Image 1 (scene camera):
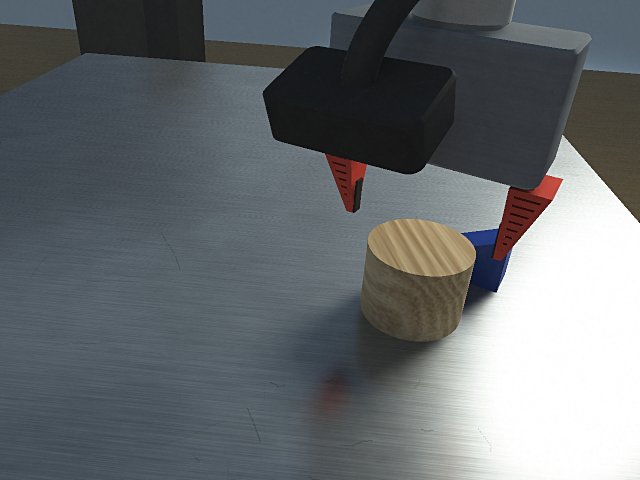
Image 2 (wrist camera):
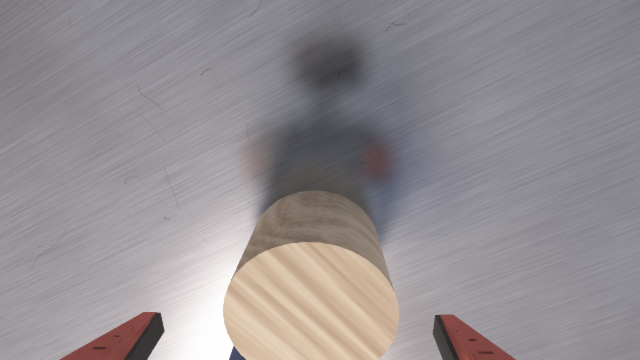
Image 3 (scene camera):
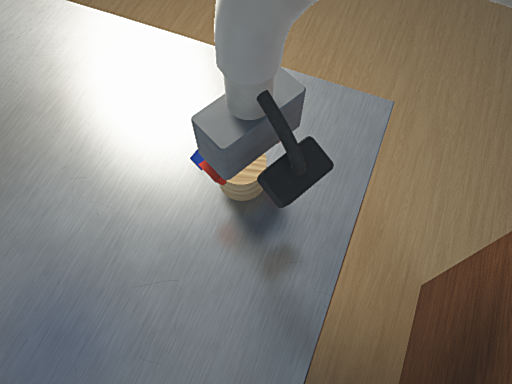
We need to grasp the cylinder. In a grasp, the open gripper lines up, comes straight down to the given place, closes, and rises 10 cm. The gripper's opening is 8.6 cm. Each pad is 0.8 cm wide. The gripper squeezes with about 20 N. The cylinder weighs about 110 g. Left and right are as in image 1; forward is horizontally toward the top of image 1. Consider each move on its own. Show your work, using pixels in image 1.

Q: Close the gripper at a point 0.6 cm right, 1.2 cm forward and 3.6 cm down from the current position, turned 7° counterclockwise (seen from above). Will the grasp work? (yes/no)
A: Open fingertips: (356, 252) and (485, 288)
Their height above the table: 3.4 cm
Way in: clear.
The fingers overlap it by 1.7 cm from their tips.
Width at the pads: 6.7 cm
Once gripped, the pads press on it head-on.
Weight: about 110 g
Center of mass: (415, 277), 0.3 cm horizontally from the middle of where it's gripped
The pads can hold that.
Answer: yes

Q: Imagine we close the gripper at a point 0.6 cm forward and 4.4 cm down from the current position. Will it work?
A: Open fingertips: (350, 263) and (473, 308)
Their height above the table: 2.6 cm
Way in: clear.
The fingers overlap it by 2.5 cm from their tips.
Width at the pads: 6.6 cm
Once gripped, the pads press on it about 15° from head-on.
Weight: about 110 g
Center of mass: (415, 277), 1.1 cm horizontally from the middle of where it's gripped
The pads can hold that.
Answer: Yes.

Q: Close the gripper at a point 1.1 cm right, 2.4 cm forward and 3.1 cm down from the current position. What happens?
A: Open fingertips: (366, 235) and (487, 276)
Their height above the table: 3.8 cm
Way in: clear.
The fingers overlap it by 1.3 cm from their tips.
Width at the pads: 6.6 cm
Once gripped, the pads press on it about 10° from head-on.
Weight: about 110 g
Center of mass: (415, 277), 1.0 cm horizontally from the middle of where it's gripped
The pads can hold that.
Answer: It's held firmly, and lifts cleanly.
